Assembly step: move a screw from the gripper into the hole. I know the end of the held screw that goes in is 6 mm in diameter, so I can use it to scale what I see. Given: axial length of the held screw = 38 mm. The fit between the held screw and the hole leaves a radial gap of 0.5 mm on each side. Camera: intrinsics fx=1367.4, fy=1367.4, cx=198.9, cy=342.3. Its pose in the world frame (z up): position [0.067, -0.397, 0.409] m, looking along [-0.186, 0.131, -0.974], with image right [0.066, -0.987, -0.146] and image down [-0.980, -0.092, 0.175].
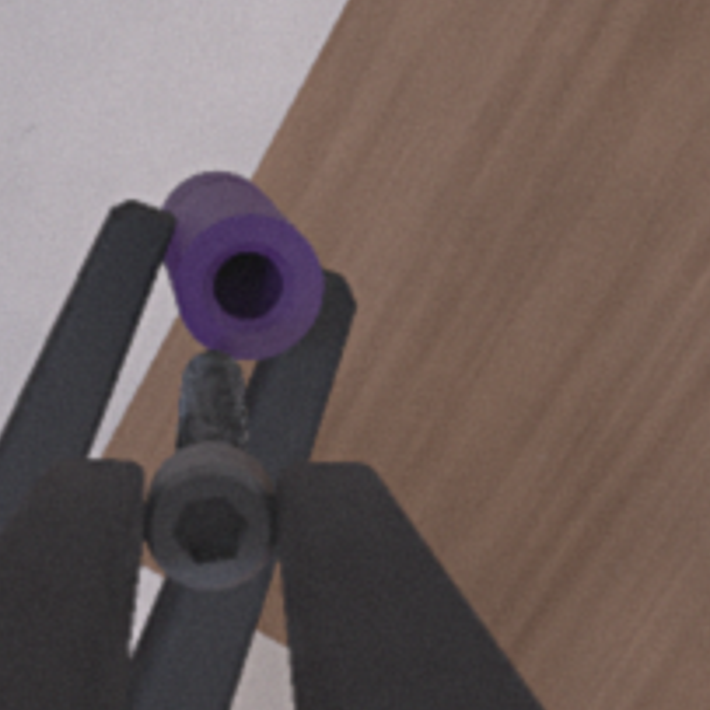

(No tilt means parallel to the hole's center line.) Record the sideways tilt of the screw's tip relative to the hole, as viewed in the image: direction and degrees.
Right, 5°
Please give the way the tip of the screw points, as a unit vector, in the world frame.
[0.06, 0.14, -0.99]
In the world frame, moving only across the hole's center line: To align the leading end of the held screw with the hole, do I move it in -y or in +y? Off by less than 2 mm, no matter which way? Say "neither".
-y
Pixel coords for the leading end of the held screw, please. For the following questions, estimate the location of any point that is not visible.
(212, 378)
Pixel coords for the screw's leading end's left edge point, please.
(182, 378)
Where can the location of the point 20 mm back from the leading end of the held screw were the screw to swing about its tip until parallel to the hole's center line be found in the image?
(235, 445)
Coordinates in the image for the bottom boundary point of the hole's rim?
(249, 322)
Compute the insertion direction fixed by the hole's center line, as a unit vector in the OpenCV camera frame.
[-0.08, -0.24, 0.97]
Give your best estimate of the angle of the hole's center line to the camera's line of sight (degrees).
14 degrees
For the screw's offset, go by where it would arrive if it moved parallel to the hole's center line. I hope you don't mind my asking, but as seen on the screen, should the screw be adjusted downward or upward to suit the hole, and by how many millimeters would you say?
Upward, 8 mm
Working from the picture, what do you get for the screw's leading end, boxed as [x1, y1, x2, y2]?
[182, 349, 243, 407]
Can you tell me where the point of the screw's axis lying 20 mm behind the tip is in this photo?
(211, 445)
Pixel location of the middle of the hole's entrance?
(249, 288)
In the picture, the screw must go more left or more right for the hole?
More right
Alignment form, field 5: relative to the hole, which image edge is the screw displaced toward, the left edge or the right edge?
Left edge
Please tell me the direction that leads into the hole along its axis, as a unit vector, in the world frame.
[0.05, 0.23, -0.97]
